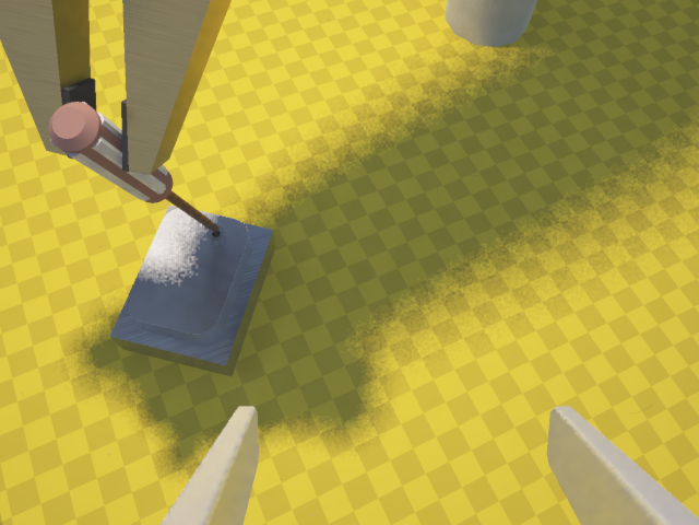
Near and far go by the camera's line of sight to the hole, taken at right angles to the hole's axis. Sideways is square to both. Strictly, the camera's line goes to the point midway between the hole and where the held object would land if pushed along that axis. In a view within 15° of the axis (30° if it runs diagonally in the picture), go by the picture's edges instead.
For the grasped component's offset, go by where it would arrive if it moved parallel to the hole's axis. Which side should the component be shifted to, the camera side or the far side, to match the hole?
The camera side, 1.3 mm.
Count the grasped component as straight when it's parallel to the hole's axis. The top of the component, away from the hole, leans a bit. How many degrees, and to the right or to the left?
12° to the left
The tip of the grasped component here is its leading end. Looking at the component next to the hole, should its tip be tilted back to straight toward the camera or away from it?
Its tip should be tilted back toward the camera.
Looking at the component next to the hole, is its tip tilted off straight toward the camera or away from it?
Its tip is tilted off away from the camera.
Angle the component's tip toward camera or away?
toward
